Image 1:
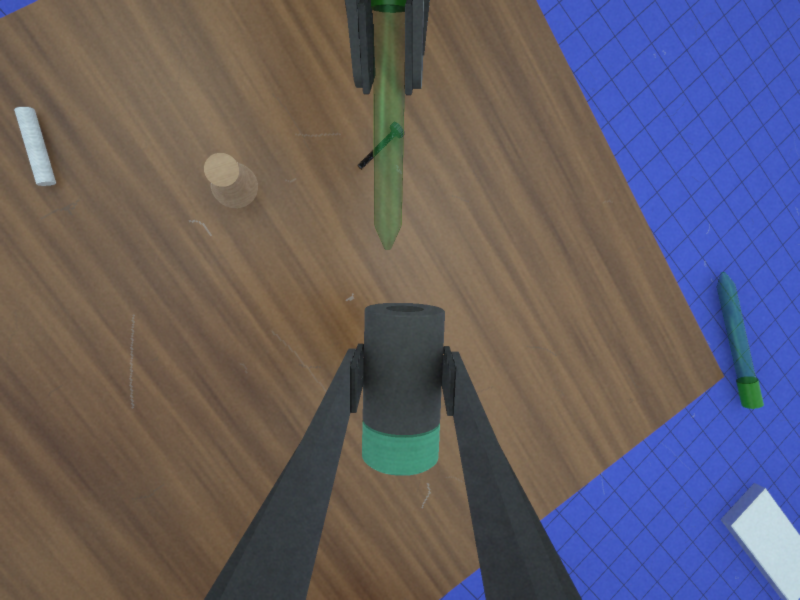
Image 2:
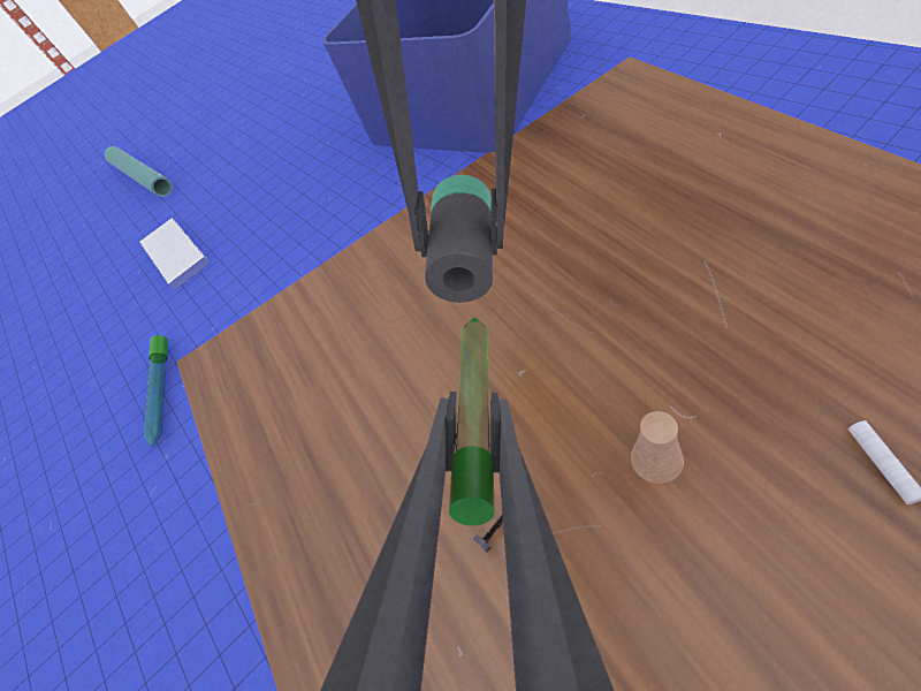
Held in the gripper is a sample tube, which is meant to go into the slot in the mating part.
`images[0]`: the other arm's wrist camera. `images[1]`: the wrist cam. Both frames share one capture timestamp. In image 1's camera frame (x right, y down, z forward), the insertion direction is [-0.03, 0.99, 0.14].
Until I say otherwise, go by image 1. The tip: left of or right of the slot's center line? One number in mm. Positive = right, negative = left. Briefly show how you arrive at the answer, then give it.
Tip at [387, 248], slot at [404, 308]
Gap along the axis ≈ 18.0 mm
Pushed straight in, it lands at [386, 306]
Its miss has a component of 18.9 px left
Scale that way ≈ 3.24 px/mm
Offset = 18.9 / 3.24 = 5.8 mm
=> -5.8

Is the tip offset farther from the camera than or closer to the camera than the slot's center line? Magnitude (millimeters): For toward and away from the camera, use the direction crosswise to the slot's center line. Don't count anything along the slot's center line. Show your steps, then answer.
Image 1: tip at [387, 248], slot at [404, 308]
Image 2: tip at [475, 319], slot at [458, 279]
Let g be the gap along the axis, d the offset away from image 1's camera, and s the offset to the right in image 1
s ≈ -5.8 mm
In image 1 it looks 18.0 mm out along the axis: 0.99 g + 0.16 d = 18.0
In image 2 it looks 13.4 mm out along the axis: 0.69 g + 0.72 d + 0.08 s = 13.4
Solving: g = 17.8 mm, d = 2.2 mm
=> 2.2 mm farther

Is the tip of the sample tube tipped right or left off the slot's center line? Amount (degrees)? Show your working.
Tip at [387, 248]
50 mm back along its center line: [389, 64]
If it were straight, that would be at [392, 75]
The difference has a component of 2.0 px left
At about 3.63 px/mm, that's 2.0 / 3.63 = 0.6 mm
Its back end leans asin(0.6 / 50) = 1° that way, so its tip points right
=> 1° right

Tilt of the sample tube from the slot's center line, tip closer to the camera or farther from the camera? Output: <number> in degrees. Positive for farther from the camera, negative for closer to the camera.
15
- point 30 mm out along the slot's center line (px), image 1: [408, 209]
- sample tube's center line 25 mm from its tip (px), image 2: [474, 365]
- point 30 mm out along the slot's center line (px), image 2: [456, 343]
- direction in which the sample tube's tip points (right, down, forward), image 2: [0.03, -0.58, 0.81]
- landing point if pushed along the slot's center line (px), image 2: [475, 283]

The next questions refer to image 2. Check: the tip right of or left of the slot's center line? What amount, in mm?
6.0 mm right

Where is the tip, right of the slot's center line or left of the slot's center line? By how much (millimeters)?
6.0 mm right
